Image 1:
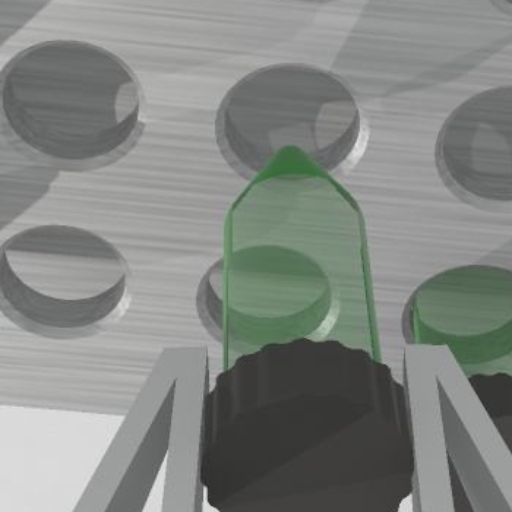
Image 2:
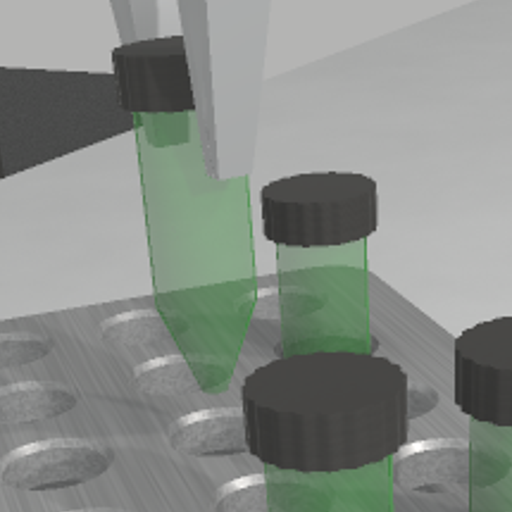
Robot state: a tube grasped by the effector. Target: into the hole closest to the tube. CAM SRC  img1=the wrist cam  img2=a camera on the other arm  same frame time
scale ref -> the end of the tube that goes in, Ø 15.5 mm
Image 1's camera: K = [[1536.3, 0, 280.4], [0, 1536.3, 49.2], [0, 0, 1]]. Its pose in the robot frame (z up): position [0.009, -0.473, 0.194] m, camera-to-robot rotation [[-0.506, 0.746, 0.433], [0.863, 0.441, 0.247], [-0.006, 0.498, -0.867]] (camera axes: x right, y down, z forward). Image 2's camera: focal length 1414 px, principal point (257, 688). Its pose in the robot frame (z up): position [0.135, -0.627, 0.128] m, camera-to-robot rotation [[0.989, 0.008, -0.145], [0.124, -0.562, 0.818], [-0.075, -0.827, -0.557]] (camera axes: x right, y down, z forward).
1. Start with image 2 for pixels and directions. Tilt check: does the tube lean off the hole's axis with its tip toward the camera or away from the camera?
toward
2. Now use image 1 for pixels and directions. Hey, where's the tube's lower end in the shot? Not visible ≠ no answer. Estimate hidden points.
(290, 159)
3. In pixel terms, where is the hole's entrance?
(292, 129)
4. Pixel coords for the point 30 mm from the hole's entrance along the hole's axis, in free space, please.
(292, 285)
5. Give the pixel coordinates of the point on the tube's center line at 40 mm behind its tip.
(304, 399)
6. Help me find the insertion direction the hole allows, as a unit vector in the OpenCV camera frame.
[0.01, -0.50, 0.87]
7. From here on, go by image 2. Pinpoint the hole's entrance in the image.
(221, 430)
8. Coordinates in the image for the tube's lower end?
(215, 389)
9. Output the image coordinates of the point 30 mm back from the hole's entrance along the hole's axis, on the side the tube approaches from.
(202, 240)
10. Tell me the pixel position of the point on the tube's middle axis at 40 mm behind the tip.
(188, 116)
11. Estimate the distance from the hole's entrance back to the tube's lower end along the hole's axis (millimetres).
7.1 mm
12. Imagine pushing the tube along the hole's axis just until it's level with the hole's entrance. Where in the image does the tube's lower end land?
(219, 432)
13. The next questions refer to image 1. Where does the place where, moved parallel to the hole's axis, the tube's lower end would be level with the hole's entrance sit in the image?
(290, 126)
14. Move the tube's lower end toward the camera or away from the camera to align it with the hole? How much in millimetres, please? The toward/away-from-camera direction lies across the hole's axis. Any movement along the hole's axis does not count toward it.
away, 0.4 mm
